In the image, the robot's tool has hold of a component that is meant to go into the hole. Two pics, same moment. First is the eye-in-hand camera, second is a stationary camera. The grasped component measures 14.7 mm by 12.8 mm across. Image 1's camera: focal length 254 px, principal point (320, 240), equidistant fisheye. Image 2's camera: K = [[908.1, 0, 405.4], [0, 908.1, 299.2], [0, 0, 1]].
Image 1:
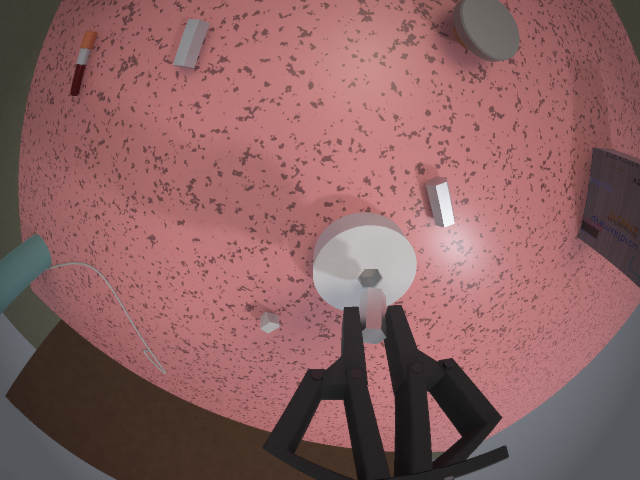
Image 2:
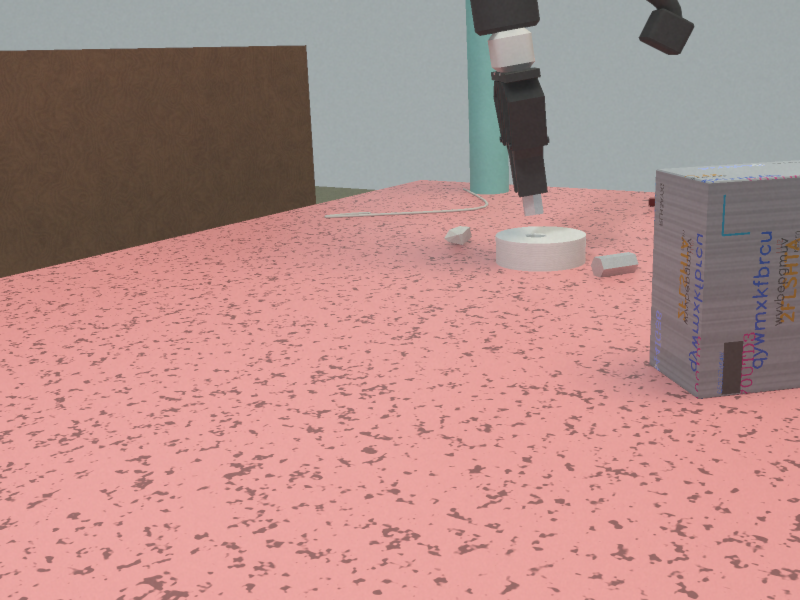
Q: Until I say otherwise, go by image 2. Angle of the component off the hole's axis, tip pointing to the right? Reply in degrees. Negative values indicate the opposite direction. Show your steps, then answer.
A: Tip at (534, 214)
10 mm back along its center line: (532, 201)
If it were straight, that would be at (534, 201)
The difference has a component of 1.9 px to the left
At about 1.42 px/mm, that's 1.9 / 1.42 = 1.3 mm
Its tail end leans asin(1.3 / 10) = 7° that way, so its tip points to the right
Answer: 7
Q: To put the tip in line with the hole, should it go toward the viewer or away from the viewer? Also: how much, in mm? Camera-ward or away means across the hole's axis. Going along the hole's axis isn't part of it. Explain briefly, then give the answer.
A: Image 2: tip at (534, 214), hole at (536, 235)
Image 1: tip at (373, 296), hole at (369, 278)
Let g be the gap along the axis, d the offset away from image 2's camera, and s the offset to the right in image 2
s ≈ -1.5 mm
In image 2 it looks 14.5 mm out along the axis: 0.98 g + 0.19 d = 14.5
In image 1 it looks -0.7 mm across the axis (right is positive): -0.89 d + 0.46 s = -0.7
Solving: g = 14.8 mm, d = 0.0 mm
Answer: 0.0 mm
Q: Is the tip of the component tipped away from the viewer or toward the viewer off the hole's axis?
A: toward
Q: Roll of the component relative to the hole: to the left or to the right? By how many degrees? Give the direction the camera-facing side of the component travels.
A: 1° right
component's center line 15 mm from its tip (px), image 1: (372, 316)
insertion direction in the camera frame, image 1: [0.00, -0.46, 0.89]
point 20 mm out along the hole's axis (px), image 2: (536, 207)
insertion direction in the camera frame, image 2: [0.04, 0.97, 0.26]
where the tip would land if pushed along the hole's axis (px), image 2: (534, 235)
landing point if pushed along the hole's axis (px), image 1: (369, 280)
